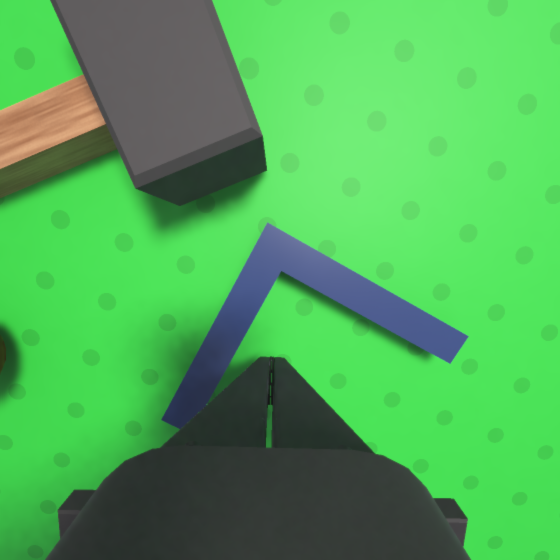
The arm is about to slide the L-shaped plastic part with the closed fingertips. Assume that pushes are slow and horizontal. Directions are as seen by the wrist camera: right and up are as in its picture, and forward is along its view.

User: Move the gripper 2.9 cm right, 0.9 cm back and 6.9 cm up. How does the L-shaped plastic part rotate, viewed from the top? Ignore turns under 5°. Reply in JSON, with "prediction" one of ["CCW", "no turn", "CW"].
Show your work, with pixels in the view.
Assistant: The push goes from (271, 362) to (326, 238).
In the view, it goes mostly up.
The center of mass is at (294, 316).
The push's line passes through the center of mass.
Pushing up, through the center of mass, slides it with almost no turn.
Answer: {"prediction": "no turn"}

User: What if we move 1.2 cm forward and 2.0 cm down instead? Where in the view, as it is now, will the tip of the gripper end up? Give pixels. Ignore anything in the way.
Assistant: (272, 389)

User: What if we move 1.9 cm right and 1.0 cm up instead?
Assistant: (305, 345)

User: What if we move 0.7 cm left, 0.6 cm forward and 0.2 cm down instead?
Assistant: (260, 363)
